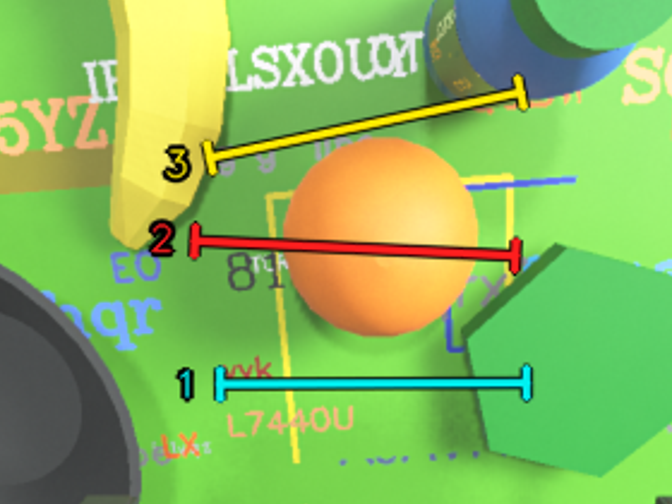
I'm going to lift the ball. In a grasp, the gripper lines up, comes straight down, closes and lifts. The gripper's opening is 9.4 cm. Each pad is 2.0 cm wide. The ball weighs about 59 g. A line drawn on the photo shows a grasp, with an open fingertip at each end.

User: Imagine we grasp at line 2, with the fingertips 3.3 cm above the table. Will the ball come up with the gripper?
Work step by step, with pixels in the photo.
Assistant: Open fingertips: (194, 240) and (515, 255)
Way in: clear.
The fingers overlap it by 2.4 cm from their tips.
Width at the pads: 5.5 cm
Once gripped, the pads press on it about 10° from head-on.
Weight: about 59 g
Center of mass: (379, 241), 0.2 cm horizontally from the middle of where it's gripped
The pads can hold that.
Answer: Yes
